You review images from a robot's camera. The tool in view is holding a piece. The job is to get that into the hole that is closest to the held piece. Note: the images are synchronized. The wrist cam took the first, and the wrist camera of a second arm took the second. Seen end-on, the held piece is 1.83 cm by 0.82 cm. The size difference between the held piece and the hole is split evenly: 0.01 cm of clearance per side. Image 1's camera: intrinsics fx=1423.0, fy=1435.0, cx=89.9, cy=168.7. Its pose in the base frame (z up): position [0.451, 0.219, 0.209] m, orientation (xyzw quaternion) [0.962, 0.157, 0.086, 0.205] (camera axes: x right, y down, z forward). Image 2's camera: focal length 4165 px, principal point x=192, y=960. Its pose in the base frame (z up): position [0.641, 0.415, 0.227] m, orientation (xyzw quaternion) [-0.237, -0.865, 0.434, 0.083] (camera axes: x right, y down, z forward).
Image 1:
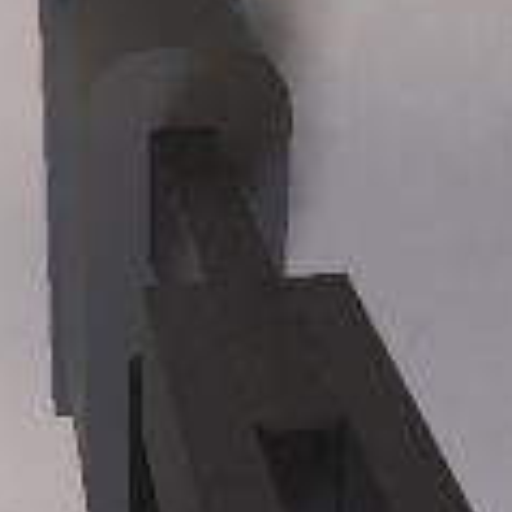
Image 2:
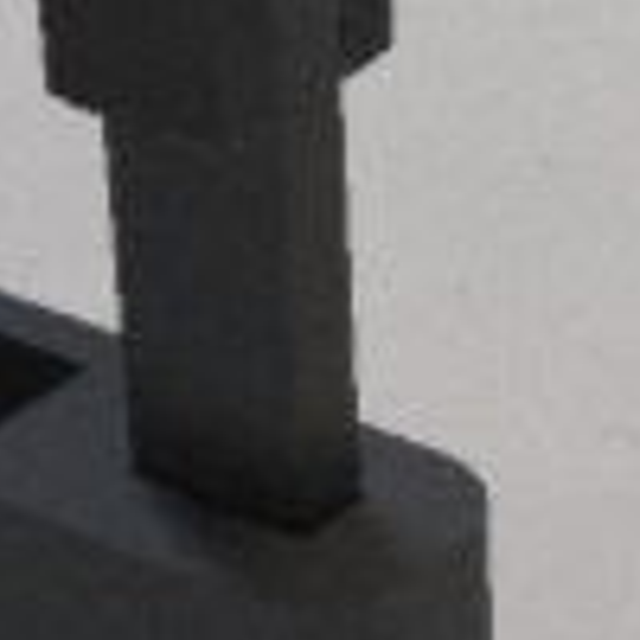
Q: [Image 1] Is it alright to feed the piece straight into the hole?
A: Yes. It's lined up and straight, so slide it straight in.
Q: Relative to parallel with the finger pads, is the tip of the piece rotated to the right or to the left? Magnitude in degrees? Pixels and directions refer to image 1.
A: 0°
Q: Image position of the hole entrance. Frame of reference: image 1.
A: x=182, y=197
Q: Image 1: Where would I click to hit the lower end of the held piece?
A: x=183, y=198
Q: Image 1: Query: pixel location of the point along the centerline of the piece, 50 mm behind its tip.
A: x=269, y=431
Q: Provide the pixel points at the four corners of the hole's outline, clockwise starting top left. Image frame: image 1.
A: x=149, y=131, x=217, y=128, x=214, y=260, x=149, y=264
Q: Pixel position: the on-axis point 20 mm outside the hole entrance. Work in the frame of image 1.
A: x=210, y=275
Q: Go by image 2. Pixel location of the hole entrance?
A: x=245, y=481
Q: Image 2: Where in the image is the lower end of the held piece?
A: x=245, y=479
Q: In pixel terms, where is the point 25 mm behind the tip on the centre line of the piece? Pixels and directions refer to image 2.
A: x=227, y=205
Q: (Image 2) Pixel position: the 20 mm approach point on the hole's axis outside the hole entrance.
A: x=231, y=264
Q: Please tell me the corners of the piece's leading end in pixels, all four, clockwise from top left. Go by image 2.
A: x=138, y=467, x=193, y=431, x=355, y=491, x=300, y=530
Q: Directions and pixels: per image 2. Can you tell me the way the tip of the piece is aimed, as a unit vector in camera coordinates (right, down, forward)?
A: [0.07, 0.79, 0.61]
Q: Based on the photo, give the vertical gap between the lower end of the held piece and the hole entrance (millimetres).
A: 0.2 mm
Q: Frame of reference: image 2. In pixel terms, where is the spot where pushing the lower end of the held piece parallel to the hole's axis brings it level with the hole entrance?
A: x=246, y=481
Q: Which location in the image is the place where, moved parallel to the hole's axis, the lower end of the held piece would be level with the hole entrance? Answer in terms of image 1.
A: x=182, y=197
